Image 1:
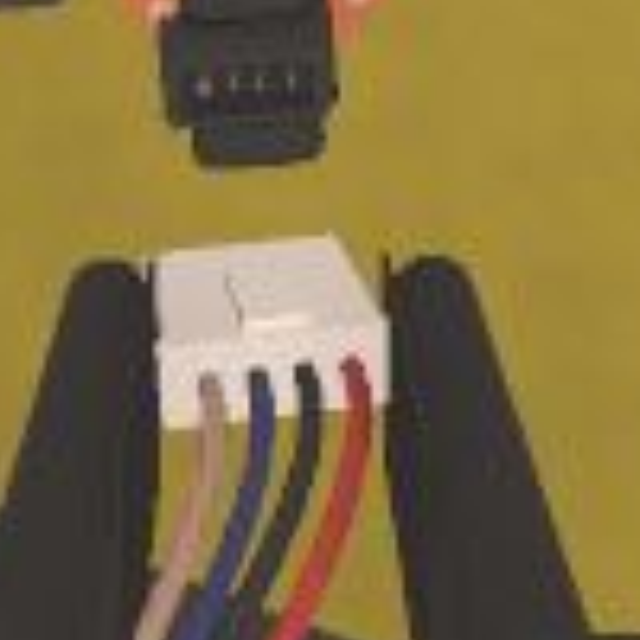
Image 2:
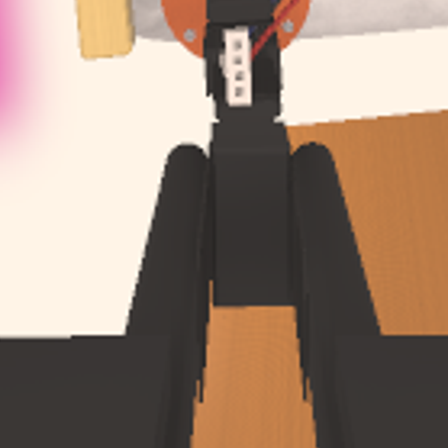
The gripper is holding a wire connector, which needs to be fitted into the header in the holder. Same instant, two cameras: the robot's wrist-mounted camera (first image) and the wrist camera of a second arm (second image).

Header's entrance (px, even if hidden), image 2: (246, 169)
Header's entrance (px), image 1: (246, 89)
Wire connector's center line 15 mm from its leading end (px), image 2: (237, 62)
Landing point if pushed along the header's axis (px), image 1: (246, 90)
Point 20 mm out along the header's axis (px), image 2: (243, 132)
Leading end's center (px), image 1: (241, 275)

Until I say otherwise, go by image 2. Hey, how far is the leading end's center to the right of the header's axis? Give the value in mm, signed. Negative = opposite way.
0.1
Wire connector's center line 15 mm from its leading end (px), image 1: (266, 336)
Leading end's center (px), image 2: (238, 68)

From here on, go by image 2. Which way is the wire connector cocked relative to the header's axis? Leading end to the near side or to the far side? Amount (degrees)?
9 degrees to the near side
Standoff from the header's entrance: 69.7 mm
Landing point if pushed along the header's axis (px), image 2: (247, 169)
